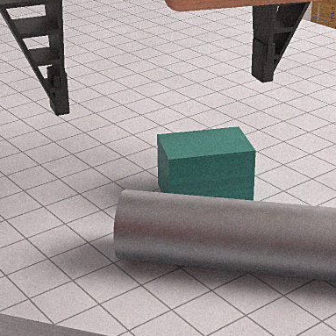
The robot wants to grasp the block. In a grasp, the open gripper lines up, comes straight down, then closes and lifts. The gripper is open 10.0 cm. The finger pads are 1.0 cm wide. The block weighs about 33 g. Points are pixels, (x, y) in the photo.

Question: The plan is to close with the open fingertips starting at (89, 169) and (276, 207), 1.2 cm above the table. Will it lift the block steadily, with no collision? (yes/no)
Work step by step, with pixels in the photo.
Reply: Way in: clear.
The fingers overlap it by 1.7 cm from their tips.
They meet a corner or a slope.
That's too steep for friction to hold.
Answer: no
